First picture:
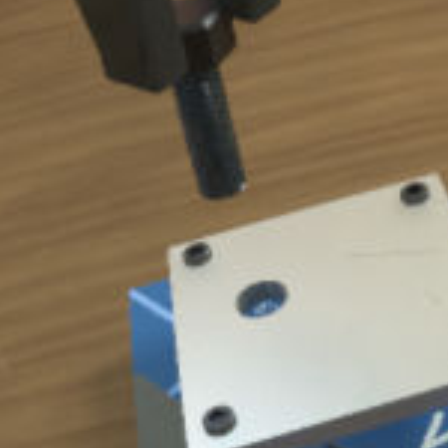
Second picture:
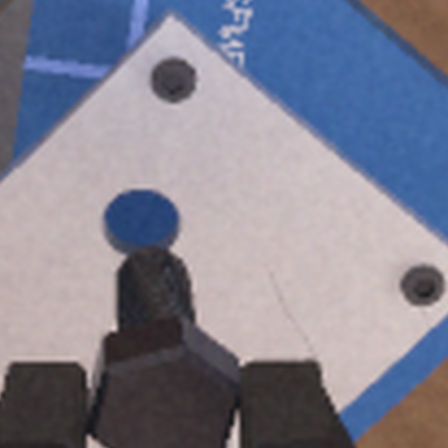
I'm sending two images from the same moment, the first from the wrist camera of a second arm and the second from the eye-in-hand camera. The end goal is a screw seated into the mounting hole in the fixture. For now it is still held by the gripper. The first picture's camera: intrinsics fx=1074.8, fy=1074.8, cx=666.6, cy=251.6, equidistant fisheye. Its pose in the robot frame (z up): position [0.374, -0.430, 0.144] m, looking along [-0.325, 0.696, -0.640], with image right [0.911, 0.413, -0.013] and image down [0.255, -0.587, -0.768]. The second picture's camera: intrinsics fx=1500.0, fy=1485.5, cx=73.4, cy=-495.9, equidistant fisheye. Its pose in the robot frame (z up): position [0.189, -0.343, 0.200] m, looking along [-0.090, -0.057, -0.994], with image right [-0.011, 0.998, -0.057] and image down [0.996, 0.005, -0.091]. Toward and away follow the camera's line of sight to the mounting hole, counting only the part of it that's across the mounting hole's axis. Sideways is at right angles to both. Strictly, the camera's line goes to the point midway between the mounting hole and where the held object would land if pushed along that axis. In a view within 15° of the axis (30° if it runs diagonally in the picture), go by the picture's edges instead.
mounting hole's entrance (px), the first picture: x=261, y=298
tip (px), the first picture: x=223, y=187
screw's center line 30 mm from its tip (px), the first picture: x=180, y=13
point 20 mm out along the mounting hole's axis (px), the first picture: x=230, y=203
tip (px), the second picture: x=152, y=279
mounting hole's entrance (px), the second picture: x=141, y=224
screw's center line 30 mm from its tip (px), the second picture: x=164, y=415
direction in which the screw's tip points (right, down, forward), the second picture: [0.01, 0.09, 1.00]
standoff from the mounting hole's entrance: 21 mm
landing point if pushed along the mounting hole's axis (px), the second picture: x=153, y=206
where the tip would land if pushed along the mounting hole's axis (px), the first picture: x=256, y=289

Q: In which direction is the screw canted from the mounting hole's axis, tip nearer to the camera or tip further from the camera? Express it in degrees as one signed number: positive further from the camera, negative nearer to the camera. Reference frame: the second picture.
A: 0

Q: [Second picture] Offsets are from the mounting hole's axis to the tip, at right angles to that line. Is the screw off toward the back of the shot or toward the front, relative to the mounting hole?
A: Toward the front

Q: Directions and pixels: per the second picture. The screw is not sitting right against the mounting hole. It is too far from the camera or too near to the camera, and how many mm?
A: Too near to the camera, by 2 mm.

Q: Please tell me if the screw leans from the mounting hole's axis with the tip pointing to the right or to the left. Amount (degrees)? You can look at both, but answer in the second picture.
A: left, 2°
